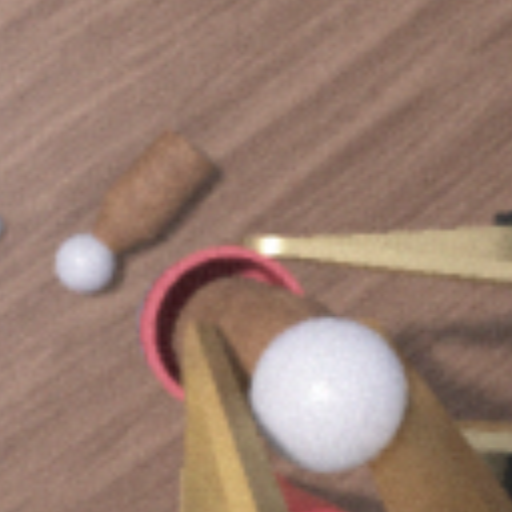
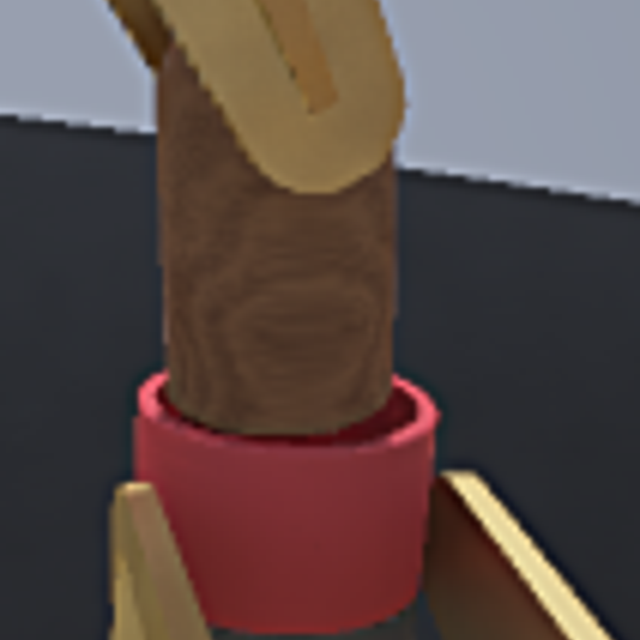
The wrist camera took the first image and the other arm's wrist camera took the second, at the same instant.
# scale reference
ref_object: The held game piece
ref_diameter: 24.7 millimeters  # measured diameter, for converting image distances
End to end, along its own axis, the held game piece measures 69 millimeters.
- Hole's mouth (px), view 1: (229, 330)
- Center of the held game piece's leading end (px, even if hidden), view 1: (236, 339)
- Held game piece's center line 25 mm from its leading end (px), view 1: (269, 359)
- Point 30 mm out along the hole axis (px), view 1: (250, 335)
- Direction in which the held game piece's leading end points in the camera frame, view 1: [-0.05, 0.01, 1.00]
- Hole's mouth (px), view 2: (288, 399)
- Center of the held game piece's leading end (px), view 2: (279, 388)
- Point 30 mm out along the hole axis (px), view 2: (302, 129)
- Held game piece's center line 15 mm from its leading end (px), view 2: (278, 259)
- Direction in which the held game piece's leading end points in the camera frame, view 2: [0.08, 0.93, 0.37]
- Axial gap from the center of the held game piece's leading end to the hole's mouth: 1.8 mm
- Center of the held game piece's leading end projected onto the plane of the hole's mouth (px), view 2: (278, 403)
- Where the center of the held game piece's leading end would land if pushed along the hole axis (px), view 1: (235, 338)
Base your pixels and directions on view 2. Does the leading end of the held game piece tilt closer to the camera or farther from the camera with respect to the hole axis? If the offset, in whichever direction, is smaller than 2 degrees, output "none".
Farther
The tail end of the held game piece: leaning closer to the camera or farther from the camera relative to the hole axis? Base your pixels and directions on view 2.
Closer
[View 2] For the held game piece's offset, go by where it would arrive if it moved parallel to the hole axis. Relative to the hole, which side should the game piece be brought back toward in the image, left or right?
Right
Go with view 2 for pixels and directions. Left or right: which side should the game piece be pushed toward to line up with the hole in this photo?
right
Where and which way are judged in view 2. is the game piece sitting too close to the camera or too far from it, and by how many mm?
too close to the camera, 1.7 mm
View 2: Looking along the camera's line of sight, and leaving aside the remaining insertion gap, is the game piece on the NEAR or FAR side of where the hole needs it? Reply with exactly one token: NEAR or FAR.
NEAR
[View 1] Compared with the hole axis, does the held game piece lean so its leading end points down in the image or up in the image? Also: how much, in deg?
6 degrees up
